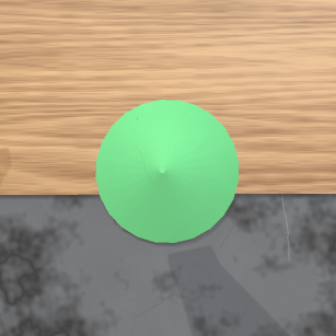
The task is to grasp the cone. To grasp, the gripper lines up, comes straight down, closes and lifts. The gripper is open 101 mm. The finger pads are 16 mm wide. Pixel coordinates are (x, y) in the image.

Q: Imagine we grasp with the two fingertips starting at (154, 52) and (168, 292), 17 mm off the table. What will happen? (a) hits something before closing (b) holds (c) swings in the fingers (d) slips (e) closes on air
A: d
